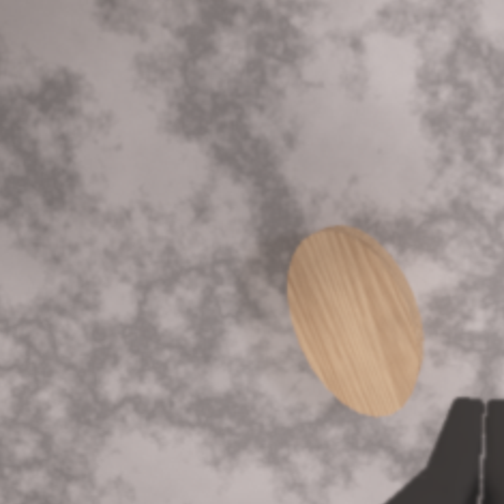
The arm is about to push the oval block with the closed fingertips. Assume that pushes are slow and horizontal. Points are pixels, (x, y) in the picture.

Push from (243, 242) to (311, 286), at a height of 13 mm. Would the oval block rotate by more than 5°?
No.
